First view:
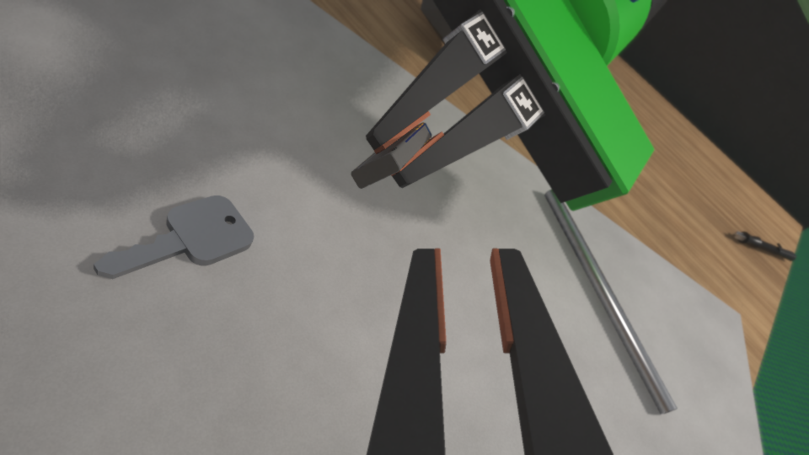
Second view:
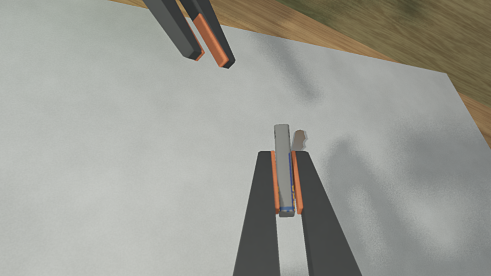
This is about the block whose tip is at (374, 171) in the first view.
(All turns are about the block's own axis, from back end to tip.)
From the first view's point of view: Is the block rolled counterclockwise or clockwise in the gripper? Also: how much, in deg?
Clockwise, 7°
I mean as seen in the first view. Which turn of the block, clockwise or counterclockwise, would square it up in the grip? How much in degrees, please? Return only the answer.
Counterclockwise, 7°
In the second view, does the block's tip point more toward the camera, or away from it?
Away
